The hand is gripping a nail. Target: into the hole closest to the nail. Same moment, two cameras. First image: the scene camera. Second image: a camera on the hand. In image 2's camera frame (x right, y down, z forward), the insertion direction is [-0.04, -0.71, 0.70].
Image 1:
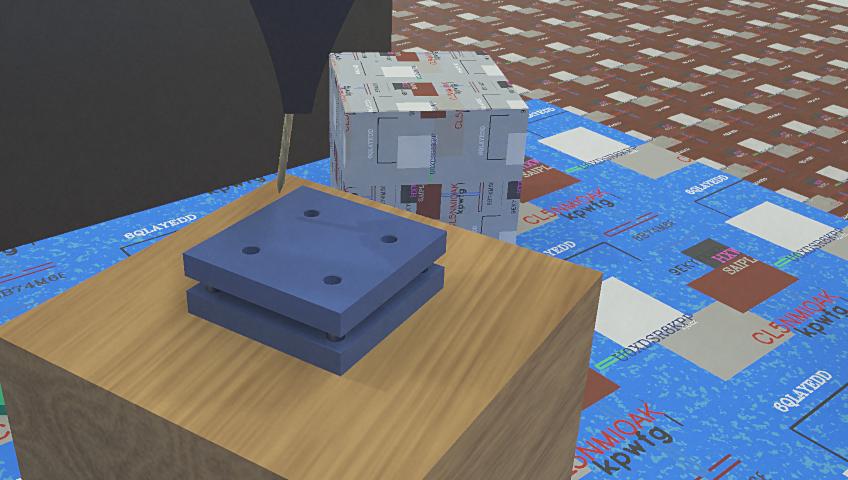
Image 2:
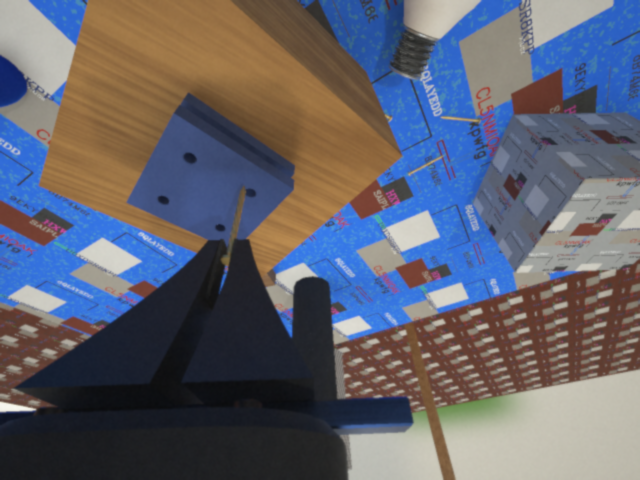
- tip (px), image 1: (279, 193)
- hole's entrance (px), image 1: (311, 212)
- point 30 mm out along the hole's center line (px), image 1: (309, 119)
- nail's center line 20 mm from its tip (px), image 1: (287, 131)
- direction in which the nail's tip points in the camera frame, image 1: [-0.19, 0.86, 0.48]
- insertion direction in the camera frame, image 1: [-0.04, 0.88, 0.48]
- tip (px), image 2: (244, 185)
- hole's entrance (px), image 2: (250, 193)
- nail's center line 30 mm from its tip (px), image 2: (231, 246)
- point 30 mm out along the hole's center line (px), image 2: (240, 242)
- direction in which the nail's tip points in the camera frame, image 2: [0.00, -0.80, 0.60]
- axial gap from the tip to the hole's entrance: 7.0 mm
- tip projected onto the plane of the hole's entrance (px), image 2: (246, 175)
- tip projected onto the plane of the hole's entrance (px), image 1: (279, 214)
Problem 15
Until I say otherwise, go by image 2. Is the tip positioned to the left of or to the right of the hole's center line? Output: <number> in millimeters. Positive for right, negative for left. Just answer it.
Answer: -3.1
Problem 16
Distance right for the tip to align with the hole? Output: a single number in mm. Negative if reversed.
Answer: 3.1
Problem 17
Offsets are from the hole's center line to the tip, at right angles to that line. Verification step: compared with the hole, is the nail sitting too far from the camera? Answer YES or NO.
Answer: NO
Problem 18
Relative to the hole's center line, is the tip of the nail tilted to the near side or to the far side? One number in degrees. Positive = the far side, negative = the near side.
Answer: -8
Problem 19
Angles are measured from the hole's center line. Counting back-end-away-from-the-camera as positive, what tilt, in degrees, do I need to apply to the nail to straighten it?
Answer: -8 degrees
